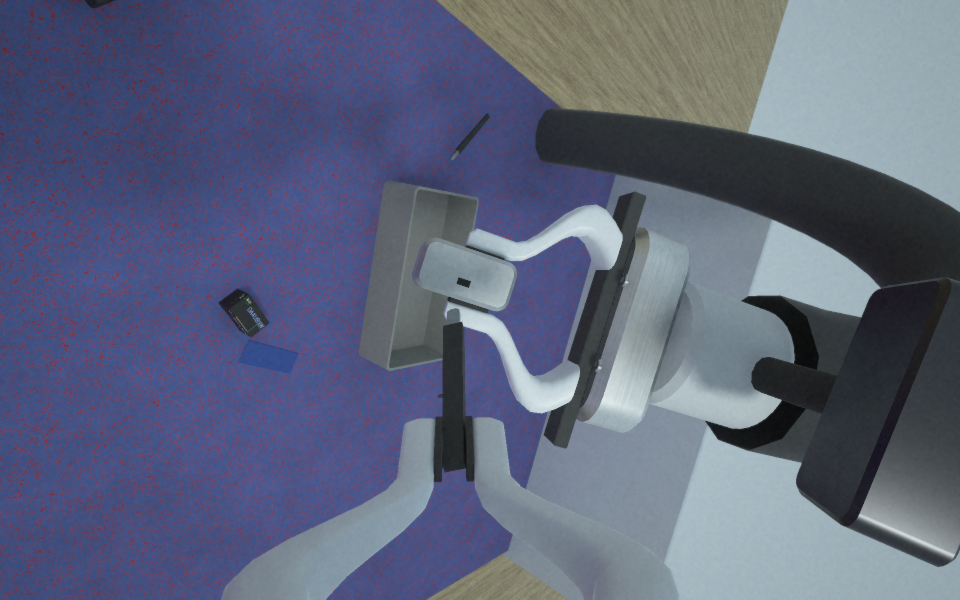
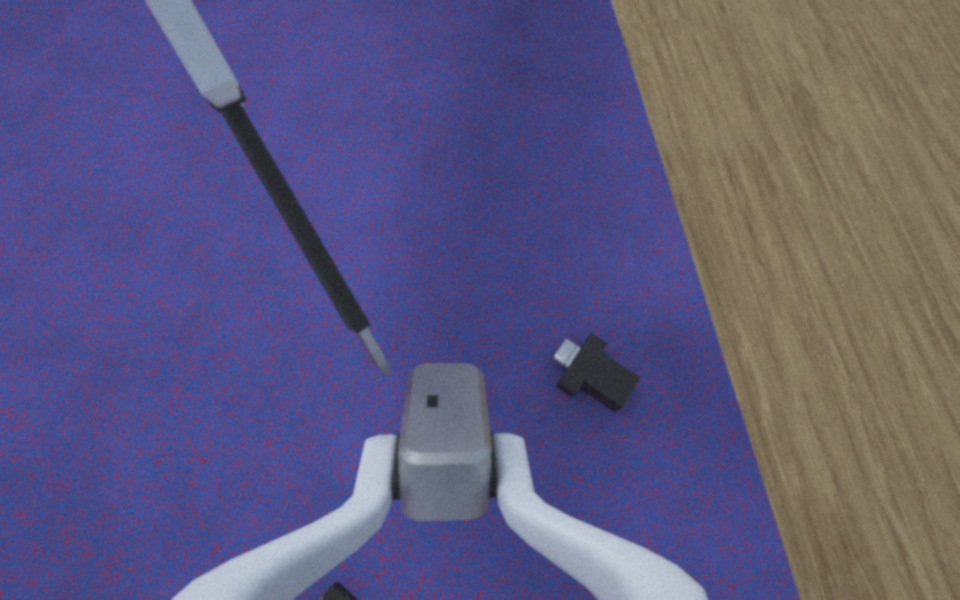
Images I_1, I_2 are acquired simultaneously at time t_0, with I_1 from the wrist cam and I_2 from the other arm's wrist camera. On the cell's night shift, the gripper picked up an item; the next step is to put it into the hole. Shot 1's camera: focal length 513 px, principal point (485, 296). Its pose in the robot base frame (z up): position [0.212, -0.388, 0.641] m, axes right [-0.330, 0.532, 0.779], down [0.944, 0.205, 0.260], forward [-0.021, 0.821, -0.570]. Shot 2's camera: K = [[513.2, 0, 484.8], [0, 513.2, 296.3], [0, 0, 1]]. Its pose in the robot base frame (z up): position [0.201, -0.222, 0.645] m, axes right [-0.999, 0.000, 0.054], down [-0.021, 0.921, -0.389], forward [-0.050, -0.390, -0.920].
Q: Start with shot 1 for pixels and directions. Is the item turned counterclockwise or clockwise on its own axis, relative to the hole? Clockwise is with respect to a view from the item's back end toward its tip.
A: Counterclockwise

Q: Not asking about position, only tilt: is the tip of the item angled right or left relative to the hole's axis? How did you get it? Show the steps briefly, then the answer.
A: Tip at (453, 309)
50 mm back along its center line: (453, 401)
If it were straight, that would be at (484, 325)
The difference has a component of 27.0 px left
At about 3.98 px/mm, that's 27.0 / 3.98 = 6.8 mm
Its back end leans asin(6.8 / 50) = 8° that way, so its tip points right
So: Right

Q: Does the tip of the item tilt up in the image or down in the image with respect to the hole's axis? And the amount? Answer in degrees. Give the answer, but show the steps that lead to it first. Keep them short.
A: Tip at (453, 309)
50 mm back along its center line: (453, 401)
If it were straight, that would be at (484, 325)
The difference has a component of 79.0 px down in the image
At about 4.01 px/mm, that's 79.0 / 4.01 = 19.7 mm
Its back end leans asin(19.7 / 50) = 23° that way, so its tip points up in the image
So: Up, 23°

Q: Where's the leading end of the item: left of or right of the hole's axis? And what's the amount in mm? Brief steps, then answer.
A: Tip at (453, 309), hole at (463, 282)
Gap along the axis ≈ 6.2 mm
Pushed straight in, it lands at (451, 308)
Its miss has a component of 12.7 px left
Scale that way ≈ 2.82 px/mm
Offset = 12.7 / 2.82 = 4.5 mm
So: Left, 4.5 mm

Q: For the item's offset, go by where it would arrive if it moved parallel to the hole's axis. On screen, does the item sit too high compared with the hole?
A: No

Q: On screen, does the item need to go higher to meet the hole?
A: Yes

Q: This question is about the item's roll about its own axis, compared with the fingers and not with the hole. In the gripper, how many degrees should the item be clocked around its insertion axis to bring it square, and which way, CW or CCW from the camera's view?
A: 13° CW

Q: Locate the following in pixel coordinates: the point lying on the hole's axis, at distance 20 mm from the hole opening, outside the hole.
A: (474, 284)

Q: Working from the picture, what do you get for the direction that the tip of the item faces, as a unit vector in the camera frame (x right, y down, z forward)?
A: [-0.06, -0.44, 0.90]

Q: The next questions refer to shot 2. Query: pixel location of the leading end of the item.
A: (386, 373)

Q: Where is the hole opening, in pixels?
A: (432, 401)

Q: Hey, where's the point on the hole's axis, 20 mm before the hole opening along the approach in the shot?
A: (432, 319)

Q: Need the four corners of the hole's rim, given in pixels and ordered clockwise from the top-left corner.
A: (427, 394), (438, 394), (438, 407), (426, 407)

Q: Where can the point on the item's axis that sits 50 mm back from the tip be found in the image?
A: (258, 155)

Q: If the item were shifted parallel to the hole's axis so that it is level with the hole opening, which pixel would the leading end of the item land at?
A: (387, 397)
